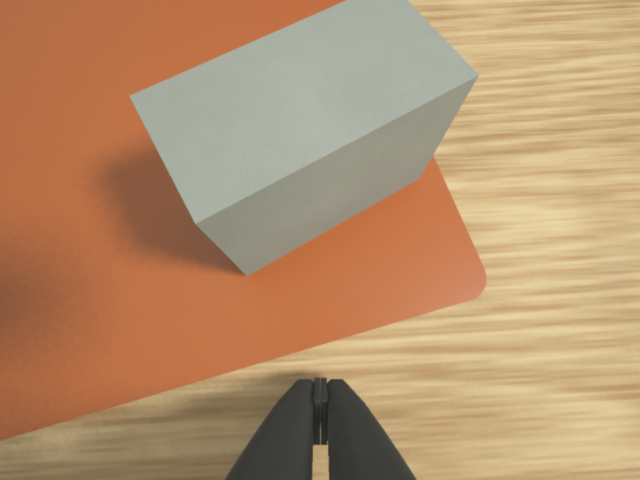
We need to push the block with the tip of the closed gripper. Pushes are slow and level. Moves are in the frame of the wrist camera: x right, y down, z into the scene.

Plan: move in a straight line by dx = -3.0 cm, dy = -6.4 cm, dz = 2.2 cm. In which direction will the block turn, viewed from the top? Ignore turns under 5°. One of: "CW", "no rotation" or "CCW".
CW
